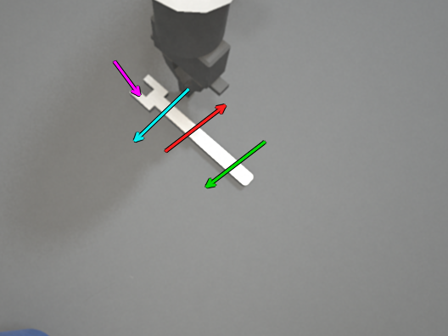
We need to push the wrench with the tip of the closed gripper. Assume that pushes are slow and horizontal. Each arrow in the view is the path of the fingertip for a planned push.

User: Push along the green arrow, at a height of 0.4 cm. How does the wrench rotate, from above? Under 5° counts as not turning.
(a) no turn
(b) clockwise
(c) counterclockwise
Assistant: b
